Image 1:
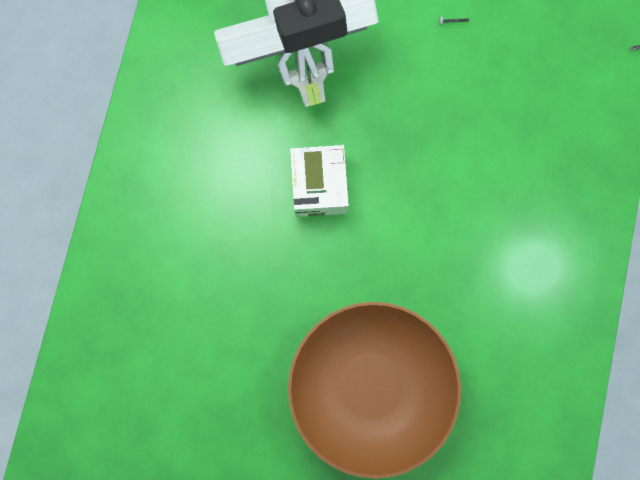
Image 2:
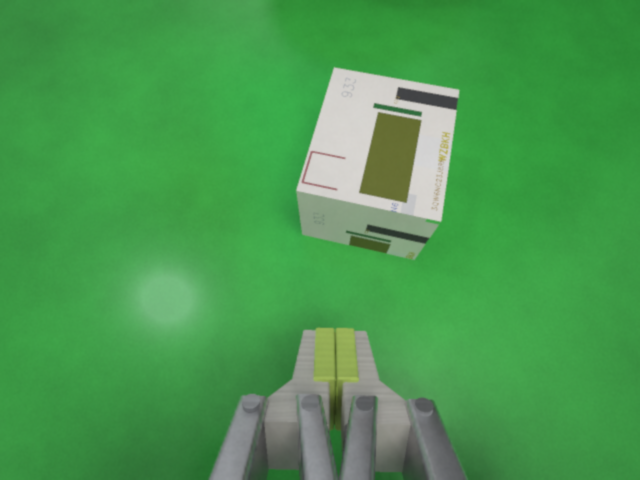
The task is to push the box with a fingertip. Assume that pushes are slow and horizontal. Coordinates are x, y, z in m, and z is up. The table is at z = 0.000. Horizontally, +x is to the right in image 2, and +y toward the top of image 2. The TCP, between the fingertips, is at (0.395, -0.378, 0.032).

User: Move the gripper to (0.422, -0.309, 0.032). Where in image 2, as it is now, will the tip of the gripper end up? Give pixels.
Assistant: (396, 180)

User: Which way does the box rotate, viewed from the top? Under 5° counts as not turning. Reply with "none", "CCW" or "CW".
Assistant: CCW
